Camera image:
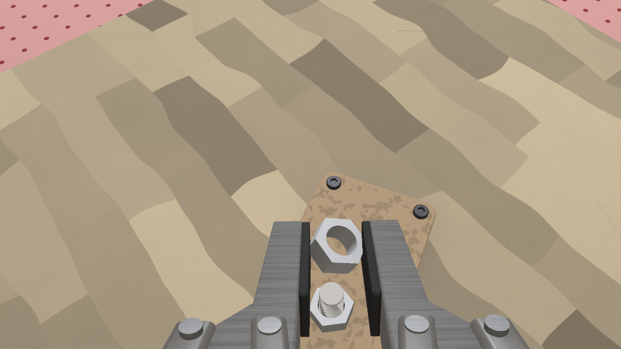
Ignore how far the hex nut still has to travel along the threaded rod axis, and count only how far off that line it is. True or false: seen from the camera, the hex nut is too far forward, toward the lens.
False

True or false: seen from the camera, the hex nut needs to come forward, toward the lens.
True

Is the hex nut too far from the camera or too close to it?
Too far from the camera, by 1.5 mm.

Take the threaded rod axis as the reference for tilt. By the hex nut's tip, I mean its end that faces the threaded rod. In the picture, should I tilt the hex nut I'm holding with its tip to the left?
No

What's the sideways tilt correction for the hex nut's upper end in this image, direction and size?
Left, 22°

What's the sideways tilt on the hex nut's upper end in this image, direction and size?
Right, 22°
